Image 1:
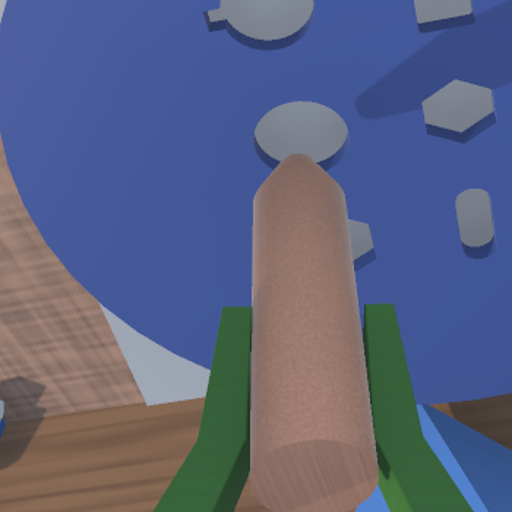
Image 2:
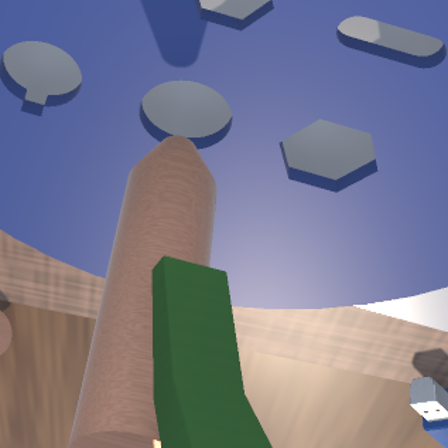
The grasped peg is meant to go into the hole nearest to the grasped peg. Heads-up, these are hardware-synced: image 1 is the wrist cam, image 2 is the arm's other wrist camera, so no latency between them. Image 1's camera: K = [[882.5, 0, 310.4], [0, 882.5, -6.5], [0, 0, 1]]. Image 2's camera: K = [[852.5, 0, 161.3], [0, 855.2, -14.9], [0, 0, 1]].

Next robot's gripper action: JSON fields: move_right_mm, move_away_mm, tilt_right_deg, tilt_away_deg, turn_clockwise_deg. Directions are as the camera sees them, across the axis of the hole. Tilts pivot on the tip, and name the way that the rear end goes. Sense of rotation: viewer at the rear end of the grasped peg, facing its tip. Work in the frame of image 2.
{"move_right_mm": 0.4, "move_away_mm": -0.7, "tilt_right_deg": 0, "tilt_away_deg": 2, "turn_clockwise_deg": 0}
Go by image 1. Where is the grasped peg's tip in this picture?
[297, 168]
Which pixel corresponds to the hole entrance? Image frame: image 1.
[301, 139]
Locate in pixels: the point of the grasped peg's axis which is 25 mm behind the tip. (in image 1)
[303, 280]
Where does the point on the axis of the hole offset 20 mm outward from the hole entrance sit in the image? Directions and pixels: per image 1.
[303, 220]
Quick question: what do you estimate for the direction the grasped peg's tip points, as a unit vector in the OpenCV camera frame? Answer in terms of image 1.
[-0.05, -0.49, 0.87]
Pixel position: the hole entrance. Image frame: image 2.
[185, 116]
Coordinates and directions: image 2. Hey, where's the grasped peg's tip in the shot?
[178, 148]
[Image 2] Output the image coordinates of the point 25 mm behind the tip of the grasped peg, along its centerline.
[159, 264]
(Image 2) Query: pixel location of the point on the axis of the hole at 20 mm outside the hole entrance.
[172, 200]
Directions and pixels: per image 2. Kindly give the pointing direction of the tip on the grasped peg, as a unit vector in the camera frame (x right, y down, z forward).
[0.13, -0.54, 0.83]
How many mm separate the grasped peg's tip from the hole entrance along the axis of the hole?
7.7 mm
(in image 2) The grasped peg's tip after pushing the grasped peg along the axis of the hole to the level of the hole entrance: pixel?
[182, 118]
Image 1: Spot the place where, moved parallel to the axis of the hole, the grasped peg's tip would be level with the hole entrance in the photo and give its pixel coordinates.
[297, 139]
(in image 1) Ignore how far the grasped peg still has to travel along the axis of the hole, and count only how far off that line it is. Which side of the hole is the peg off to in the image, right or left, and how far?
Left, 0.8 mm
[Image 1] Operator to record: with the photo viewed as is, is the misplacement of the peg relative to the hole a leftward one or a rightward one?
Leftward
